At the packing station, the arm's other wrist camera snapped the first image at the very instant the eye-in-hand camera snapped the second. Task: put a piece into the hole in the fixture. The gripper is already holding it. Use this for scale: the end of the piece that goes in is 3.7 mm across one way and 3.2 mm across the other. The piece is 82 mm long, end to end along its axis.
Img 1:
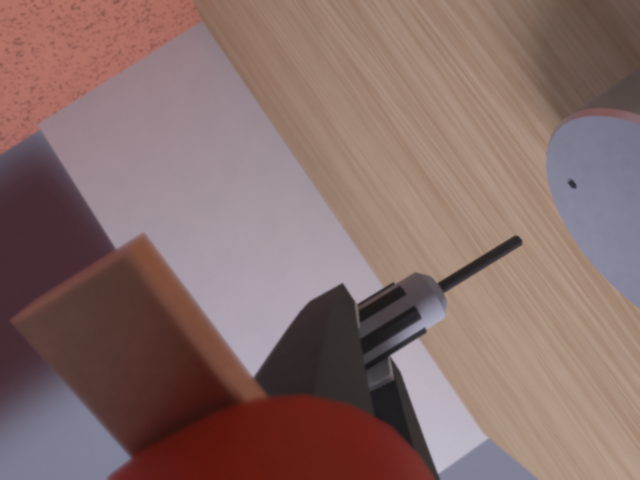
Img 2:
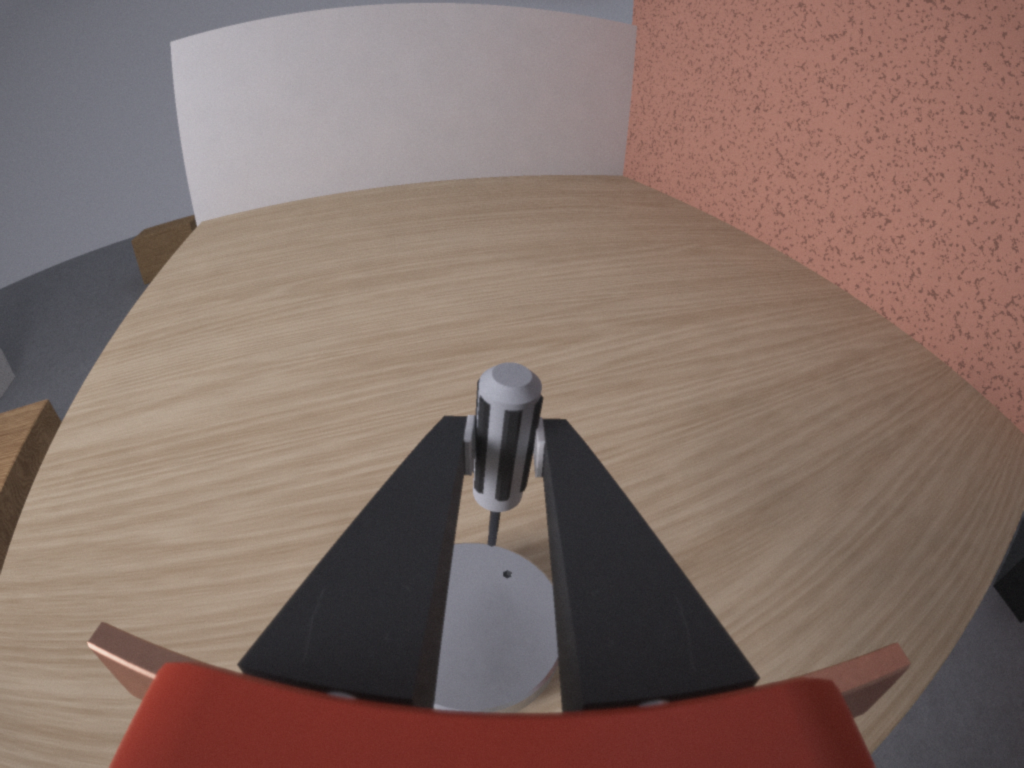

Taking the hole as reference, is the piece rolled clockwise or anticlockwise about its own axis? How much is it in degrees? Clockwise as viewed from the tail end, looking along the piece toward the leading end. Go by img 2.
Hard to tell from this view: somewhere between 3.0° clockwise and 27.0° anticlockwise. I'd look again from closer, or from another side.
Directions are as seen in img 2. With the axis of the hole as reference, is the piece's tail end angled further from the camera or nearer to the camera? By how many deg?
nearer, 1.2°
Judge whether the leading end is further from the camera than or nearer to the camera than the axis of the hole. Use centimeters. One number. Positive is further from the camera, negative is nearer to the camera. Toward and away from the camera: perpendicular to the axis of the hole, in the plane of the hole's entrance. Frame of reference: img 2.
0.19
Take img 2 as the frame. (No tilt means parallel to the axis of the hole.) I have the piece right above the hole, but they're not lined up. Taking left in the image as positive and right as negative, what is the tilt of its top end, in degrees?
-3.6°
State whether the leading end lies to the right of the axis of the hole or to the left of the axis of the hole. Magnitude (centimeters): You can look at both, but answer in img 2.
left, 0.66 cm
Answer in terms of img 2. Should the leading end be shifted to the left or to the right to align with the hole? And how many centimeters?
right, 0.66 cm
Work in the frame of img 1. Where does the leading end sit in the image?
(519, 239)
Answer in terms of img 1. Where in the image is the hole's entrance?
(571, 183)
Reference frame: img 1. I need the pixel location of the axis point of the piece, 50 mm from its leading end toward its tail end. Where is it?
(382, 323)
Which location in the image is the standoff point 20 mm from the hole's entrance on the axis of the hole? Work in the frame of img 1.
(518, 219)
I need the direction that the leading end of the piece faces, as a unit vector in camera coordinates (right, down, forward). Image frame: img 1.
[0.86, -0.51, 0.10]
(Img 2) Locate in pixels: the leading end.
(491, 543)
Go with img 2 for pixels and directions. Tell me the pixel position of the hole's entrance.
(507, 574)
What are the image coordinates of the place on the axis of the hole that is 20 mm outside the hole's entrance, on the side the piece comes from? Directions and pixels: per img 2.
(508, 550)
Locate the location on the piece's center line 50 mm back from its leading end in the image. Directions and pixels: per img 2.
(501, 458)
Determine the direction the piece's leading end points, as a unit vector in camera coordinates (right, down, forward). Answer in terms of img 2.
[-0.09, 0.77, 0.63]
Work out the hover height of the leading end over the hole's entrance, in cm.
2.19 cm
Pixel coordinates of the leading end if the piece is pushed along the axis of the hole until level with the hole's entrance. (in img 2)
(491, 569)
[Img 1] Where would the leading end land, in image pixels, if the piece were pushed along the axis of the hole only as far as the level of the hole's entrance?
(576, 200)
